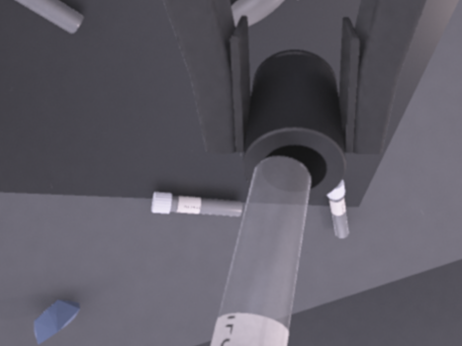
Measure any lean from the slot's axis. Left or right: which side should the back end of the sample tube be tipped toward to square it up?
Right
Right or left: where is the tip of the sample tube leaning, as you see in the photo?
right
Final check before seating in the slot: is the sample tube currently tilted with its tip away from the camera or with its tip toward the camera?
It is tilted with its tip 8.5° toward the camera.
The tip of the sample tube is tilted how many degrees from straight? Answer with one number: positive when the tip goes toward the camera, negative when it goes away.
+8.5°
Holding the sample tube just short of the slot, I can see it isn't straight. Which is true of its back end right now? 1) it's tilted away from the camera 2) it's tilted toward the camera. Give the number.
1
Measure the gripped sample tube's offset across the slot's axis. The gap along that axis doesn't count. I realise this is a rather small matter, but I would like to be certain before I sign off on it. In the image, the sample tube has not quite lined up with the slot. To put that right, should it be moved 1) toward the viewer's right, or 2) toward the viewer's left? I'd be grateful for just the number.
1
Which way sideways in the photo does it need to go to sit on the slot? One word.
right
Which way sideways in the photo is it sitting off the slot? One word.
left
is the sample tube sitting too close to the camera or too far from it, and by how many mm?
too close to the camera, 3.1 mm
